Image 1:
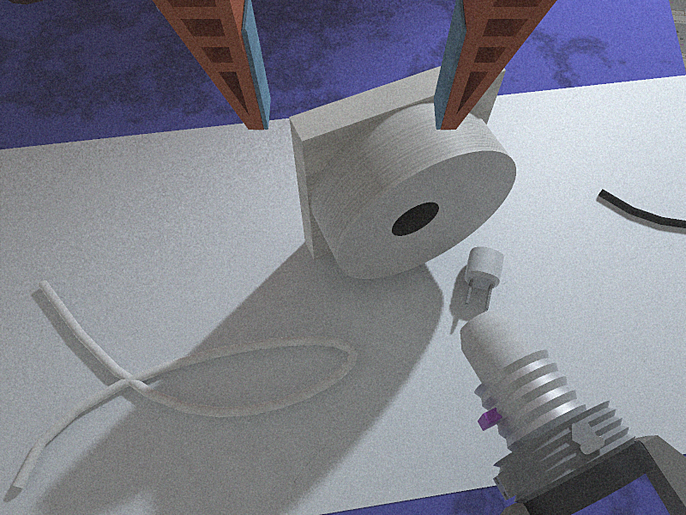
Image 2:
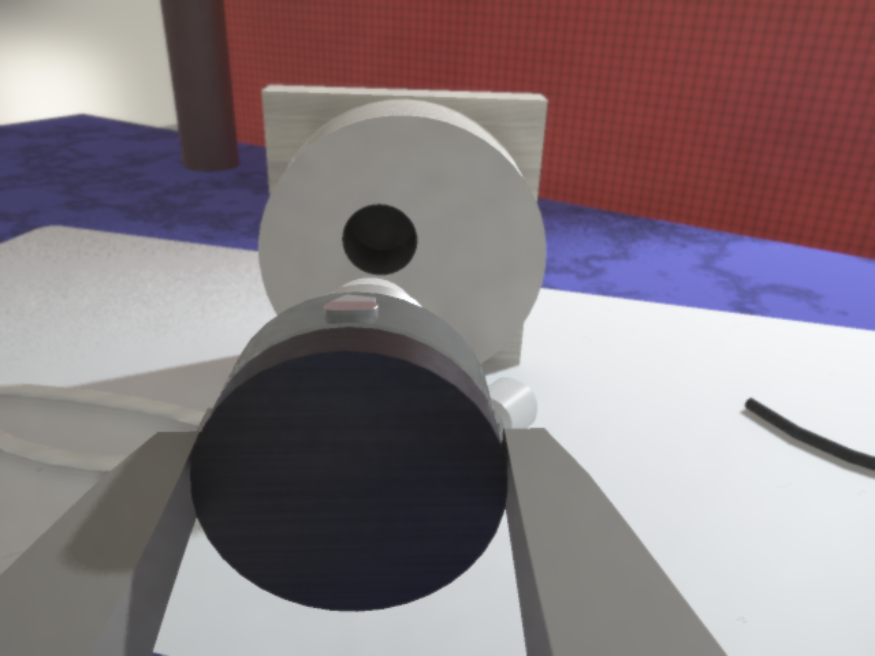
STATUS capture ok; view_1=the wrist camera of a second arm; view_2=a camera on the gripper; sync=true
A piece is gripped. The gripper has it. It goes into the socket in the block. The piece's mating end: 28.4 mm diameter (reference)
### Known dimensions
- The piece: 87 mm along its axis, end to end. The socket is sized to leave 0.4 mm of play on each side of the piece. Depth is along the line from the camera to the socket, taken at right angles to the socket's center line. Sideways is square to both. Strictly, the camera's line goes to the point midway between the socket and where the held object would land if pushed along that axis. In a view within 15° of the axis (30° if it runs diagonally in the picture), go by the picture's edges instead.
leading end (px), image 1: (478, 321)
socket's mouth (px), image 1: (415, 219)
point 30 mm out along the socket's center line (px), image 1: (442, 264)
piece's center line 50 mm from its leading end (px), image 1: (538, 414)
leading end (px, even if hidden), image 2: (372, 313)
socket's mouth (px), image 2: (379, 240)
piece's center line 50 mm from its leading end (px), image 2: (362, 394)
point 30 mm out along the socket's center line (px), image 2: (376, 269)
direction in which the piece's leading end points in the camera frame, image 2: [-0.04, -0.40, 0.92]
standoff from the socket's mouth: 0.0653 m
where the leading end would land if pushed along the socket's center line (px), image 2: (379, 240)
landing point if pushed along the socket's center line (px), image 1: (415, 219)
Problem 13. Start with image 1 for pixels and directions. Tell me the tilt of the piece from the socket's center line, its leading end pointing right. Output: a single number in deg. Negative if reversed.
-2
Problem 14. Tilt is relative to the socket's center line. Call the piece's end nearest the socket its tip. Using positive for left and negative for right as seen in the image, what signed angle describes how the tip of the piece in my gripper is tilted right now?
2°
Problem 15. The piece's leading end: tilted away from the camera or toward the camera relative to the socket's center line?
away
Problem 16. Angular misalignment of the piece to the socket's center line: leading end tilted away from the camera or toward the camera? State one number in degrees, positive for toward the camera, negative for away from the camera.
-3
